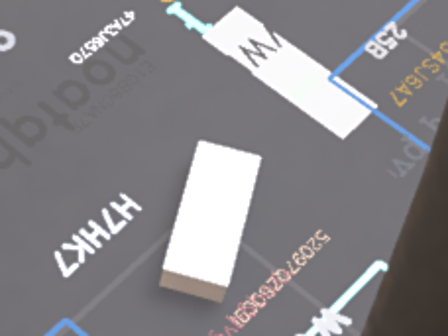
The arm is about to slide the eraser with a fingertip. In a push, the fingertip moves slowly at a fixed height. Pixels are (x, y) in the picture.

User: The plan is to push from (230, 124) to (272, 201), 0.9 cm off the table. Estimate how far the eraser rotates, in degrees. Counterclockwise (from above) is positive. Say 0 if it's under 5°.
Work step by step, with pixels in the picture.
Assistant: In the picture, it goes mostly down.
The center of mass is at (210, 220).
The push's line passes right of the center of mass.
Pushing down, right of the center of mass, turns it clockwise.
Answer: -29
